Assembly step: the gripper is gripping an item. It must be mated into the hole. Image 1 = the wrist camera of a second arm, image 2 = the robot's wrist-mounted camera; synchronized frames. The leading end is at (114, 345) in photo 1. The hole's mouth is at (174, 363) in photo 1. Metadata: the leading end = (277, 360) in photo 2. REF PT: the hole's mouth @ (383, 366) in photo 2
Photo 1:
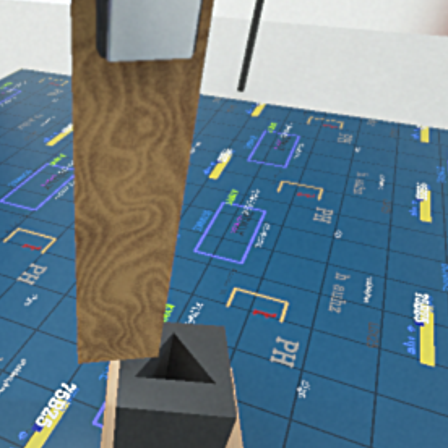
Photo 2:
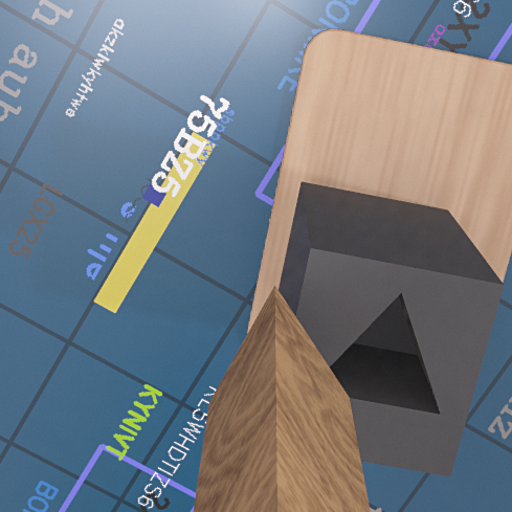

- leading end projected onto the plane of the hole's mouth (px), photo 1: (113, 358)
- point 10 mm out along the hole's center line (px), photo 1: (177, 346)

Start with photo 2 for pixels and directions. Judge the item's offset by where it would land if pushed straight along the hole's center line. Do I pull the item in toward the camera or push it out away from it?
Push it out away from the camera, 9 mm.

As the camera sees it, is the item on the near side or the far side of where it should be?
the near side
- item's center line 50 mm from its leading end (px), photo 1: (120, 239)
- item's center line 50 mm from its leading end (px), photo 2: (279, 477)

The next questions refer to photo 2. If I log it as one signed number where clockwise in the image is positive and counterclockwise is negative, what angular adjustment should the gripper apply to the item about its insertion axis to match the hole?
13°

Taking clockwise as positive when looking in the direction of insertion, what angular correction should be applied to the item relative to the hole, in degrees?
13°
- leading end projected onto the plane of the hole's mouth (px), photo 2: (277, 347)

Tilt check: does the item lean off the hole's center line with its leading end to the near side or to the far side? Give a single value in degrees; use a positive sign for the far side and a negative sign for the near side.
0
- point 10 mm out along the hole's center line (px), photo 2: (388, 385)

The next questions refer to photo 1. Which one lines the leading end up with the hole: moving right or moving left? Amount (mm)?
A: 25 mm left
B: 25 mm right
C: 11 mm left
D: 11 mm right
B

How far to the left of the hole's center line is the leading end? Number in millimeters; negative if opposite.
25
